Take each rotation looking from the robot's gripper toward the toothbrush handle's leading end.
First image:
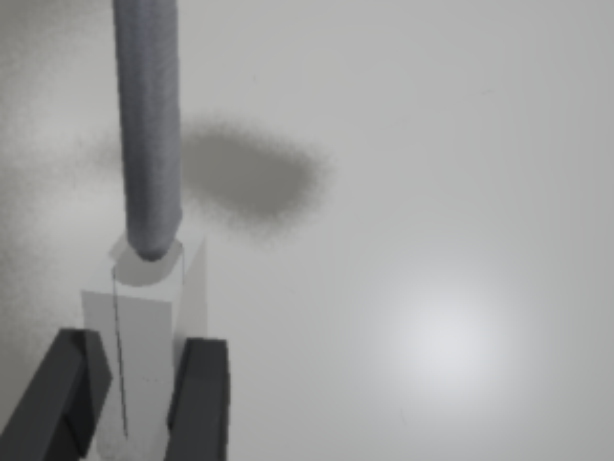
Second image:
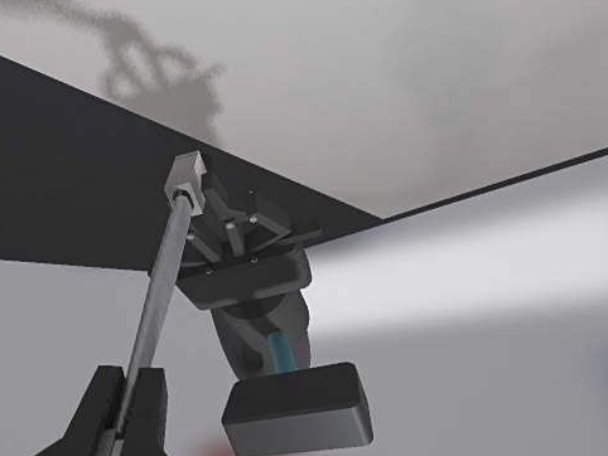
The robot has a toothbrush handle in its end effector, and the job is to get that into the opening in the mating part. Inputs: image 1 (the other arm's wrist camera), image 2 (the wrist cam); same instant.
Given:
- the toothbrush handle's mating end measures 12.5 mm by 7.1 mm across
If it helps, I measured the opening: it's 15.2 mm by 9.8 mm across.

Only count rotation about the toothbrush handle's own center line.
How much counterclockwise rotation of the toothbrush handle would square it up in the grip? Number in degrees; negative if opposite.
-18

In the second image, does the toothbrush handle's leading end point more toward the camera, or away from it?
Away
